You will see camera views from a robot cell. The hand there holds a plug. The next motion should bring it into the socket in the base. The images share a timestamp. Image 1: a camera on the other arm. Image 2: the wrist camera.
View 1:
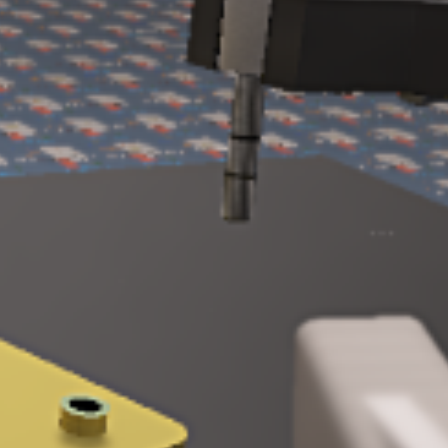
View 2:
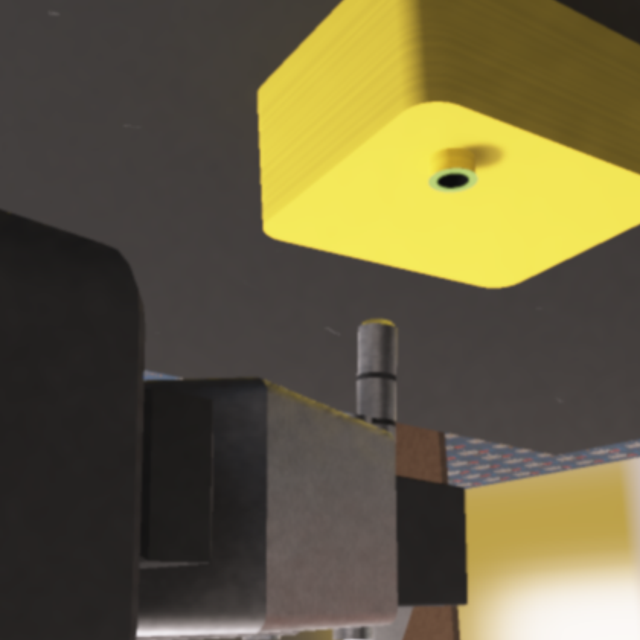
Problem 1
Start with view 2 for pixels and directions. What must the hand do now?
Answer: Tilt the plug's tail end 5 degrees right and 3 degrees to the near side, pivoting on its tip. Move the plug 15.4 mm right and 24.9 mm to the far side. Then guide it straight in.
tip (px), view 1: (236, 220)
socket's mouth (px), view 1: (85, 405)
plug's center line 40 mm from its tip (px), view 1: (256, 18)
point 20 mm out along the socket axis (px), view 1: (98, 310)
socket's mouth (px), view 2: (453, 180)
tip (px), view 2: (377, 322)
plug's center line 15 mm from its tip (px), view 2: (376, 412)
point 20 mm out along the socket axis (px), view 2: (460, 276)
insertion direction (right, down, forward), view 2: [-0.08, -0.98, 0.17]
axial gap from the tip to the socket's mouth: 37.0 mm
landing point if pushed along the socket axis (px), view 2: (364, 117)
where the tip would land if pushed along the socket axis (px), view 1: (208, 391)
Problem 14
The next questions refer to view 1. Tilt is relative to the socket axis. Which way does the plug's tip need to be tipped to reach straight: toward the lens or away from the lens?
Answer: Away from the lens, by 4°.
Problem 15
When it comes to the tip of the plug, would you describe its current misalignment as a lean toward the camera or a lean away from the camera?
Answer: Toward
